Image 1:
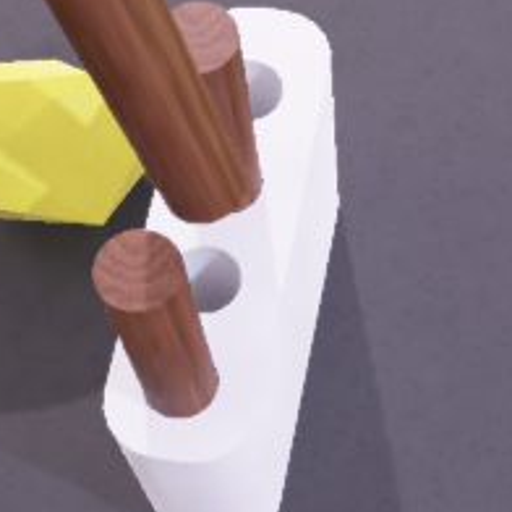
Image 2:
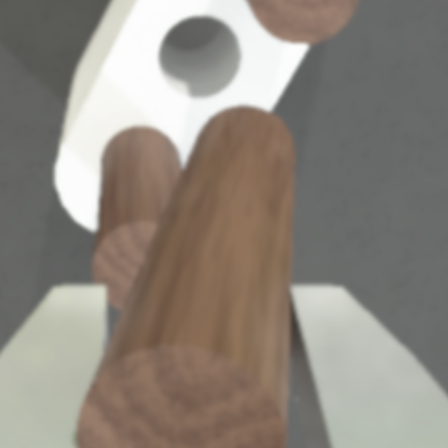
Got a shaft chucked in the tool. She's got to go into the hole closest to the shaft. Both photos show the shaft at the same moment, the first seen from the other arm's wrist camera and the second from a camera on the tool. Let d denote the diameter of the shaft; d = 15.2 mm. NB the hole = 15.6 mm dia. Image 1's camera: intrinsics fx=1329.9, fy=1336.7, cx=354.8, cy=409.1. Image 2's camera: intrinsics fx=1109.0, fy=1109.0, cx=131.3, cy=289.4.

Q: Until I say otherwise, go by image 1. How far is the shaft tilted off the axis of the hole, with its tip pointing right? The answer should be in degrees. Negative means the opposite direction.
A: 8
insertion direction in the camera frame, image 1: [0.01, 0.35, 0.94]
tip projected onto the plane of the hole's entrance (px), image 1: x=230, y=294

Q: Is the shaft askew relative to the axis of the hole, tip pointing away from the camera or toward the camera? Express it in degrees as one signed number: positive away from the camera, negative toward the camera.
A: -4

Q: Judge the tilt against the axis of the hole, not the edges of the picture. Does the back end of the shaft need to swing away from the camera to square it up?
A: No
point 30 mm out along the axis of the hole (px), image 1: x=184, y=208
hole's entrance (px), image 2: x=199, y=57
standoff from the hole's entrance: 43.5 mm
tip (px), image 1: x=205, y=186
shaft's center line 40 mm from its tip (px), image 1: x=130, y=44
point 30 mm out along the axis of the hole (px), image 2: x=210, y=99
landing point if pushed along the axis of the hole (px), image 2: x=221, y=83
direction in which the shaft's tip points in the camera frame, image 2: [0.14, -0.34, 0.93]

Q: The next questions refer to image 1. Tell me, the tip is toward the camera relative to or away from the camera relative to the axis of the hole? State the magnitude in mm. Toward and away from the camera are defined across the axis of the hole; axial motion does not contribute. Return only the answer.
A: toward, 4.7 mm

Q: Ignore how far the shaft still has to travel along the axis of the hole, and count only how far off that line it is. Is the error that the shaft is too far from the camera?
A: No
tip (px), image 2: x=243, y=154
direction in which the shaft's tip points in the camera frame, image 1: [0.17, 0.37, 0.91]

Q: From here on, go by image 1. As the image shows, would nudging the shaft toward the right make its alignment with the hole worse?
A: Yes

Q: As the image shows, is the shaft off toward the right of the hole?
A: Yes
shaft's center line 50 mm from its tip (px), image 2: x=220, y=259
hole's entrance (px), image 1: x=204, y=279

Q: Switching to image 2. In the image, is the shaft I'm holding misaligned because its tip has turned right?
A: Yes
